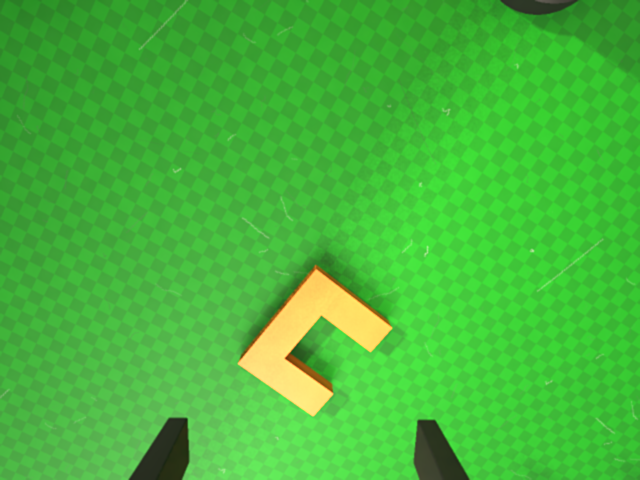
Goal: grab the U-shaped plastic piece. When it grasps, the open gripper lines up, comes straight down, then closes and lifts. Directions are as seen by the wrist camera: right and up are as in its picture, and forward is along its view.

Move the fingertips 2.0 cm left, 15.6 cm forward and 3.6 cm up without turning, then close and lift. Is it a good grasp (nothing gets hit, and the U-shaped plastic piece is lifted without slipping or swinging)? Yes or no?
No

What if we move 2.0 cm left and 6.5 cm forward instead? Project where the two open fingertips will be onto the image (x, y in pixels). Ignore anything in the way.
(195, 364) and (337, 366)

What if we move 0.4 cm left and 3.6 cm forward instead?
(212, 389) and (381, 391)

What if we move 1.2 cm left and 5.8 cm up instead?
(147, 245) and (375, 251)

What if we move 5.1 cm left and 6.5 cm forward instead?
(131, 364) and (274, 366)

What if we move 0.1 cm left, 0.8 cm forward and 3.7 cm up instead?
(194, 309) and (405, 313)

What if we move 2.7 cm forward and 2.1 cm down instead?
(214, 457) and (396, 458)

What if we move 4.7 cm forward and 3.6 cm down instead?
(229, 461) and (386, 462)

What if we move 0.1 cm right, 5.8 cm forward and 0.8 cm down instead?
(237, 388) and (385, 389)
